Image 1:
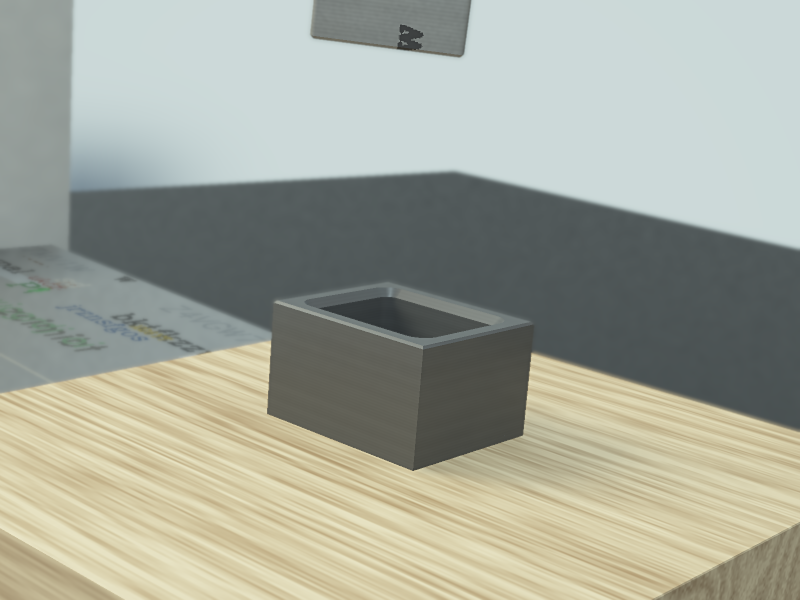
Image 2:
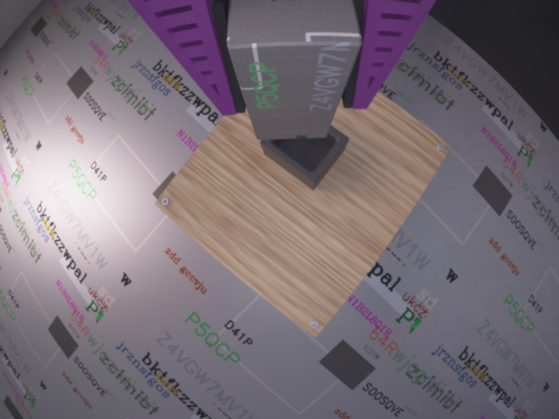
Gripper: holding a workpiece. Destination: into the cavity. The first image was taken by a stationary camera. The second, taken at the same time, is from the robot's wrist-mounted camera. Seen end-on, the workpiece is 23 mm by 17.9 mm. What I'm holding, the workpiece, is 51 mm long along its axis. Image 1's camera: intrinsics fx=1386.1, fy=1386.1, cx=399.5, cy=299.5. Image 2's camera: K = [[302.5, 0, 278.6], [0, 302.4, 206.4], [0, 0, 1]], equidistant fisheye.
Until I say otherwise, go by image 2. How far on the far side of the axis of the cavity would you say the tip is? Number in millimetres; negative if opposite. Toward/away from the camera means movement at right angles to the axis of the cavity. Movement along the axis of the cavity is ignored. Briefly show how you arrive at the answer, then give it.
Image 2: tip at [290, 113], cavity at [304, 139]
Image 1: tip at [389, 43], cavity at [404, 310]
Let g be the gap along the axis, d the offset away from image 2's camera, and s the offset to the right in image 2
s ≈ -5.3 mm
In image 2 it looks 8.5 mm out along the axis: 0.35 g + 0.94 d + 0.05 s = 8.5
In image 1 it looks 40.5 mm out along the axis: 0.97 g + 0.24 d - 0.01 s = 40.5
Solving: g = 43.4 mm, d = -6.8 mm
Answer: -6.8
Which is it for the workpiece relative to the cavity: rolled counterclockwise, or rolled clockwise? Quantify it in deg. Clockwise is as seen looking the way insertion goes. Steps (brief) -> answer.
Across its tip, its midline runs from [257, 115] to [323, 113]
Matched to the cavity, that would run from [264, 96] to [316, 133]
So it's rolled about 40° counterclockwise
Answer: 40° counterclockwise
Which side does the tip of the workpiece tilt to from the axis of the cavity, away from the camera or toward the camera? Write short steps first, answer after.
If it were straight, the workpiece would be seen about 25° from end-on
It's seen about 23° from end-on
Its tail end leans 25 - 23 = 2° toward the camera, so its tip points away from the camera
Answer: Away
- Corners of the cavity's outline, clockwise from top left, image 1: [307, 302], [389, 288], [501, 319], [421, 337]
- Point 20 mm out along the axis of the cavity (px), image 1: [413, 190]
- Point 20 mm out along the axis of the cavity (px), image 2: [305, 122]
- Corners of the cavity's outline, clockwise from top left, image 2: [296, 110], [338, 139], [313, 171], [271, 140]
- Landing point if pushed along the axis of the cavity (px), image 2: [293, 153]
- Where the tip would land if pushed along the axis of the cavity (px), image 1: [368, 317]
